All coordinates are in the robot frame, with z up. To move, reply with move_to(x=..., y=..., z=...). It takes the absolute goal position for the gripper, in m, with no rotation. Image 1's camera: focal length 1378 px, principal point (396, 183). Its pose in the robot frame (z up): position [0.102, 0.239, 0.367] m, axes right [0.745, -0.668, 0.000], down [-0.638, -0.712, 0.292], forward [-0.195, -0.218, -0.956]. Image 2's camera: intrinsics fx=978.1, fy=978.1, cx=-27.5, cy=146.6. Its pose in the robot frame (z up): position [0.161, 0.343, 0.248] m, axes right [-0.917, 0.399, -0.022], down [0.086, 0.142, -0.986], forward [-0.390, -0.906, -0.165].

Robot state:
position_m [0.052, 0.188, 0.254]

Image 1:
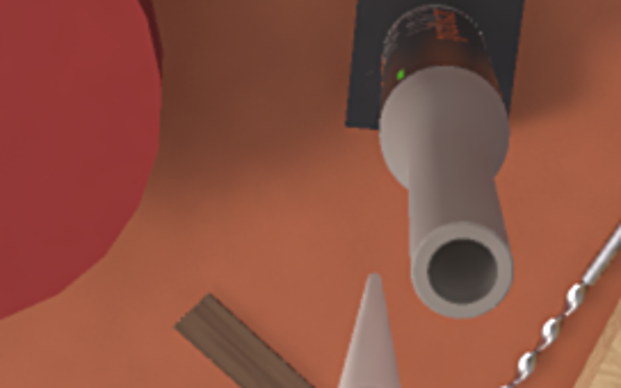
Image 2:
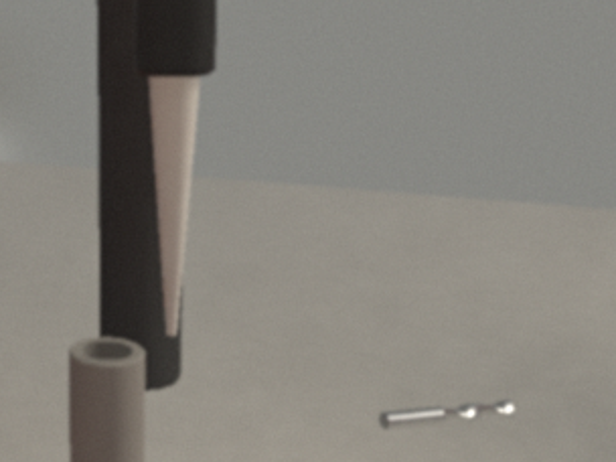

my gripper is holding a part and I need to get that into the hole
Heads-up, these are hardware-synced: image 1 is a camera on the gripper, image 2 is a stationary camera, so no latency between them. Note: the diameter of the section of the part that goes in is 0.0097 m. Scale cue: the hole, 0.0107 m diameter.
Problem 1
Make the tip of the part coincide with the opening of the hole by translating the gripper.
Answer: move_to(x=0.061, y=0.179, z=0.249)
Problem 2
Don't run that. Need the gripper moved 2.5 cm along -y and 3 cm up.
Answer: move_to(x=0.052, y=0.163, z=0.284)
